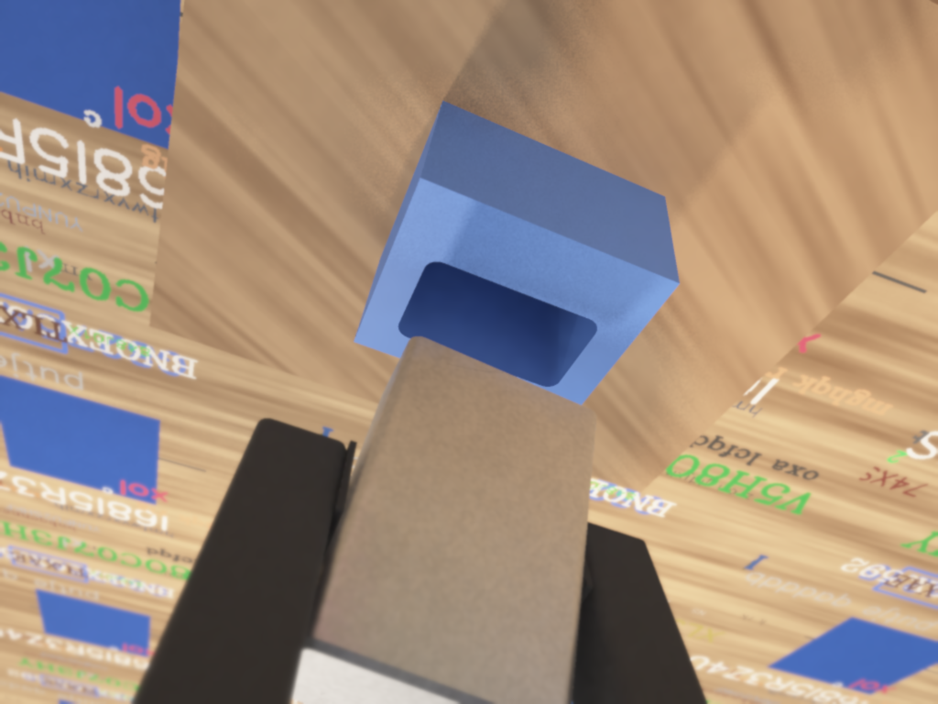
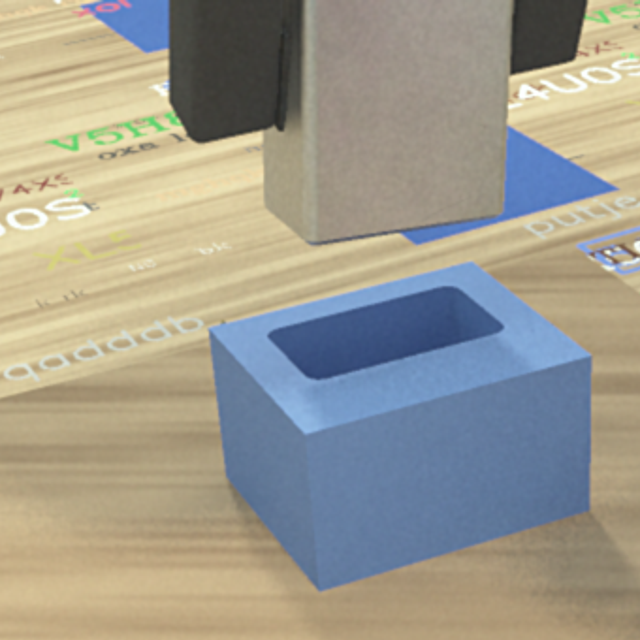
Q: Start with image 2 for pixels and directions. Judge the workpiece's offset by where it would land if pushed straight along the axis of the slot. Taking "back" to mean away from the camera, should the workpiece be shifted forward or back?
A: back

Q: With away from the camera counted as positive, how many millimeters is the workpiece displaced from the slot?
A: -1 mm

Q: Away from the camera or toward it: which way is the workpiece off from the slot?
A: toward

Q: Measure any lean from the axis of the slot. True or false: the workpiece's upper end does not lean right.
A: false

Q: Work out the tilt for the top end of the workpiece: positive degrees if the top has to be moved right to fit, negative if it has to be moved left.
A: -4°

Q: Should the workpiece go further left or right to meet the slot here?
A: left

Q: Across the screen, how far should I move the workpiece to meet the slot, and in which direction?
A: 1 mm to the left

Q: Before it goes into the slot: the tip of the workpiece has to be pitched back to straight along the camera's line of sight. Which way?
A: Away from the lens
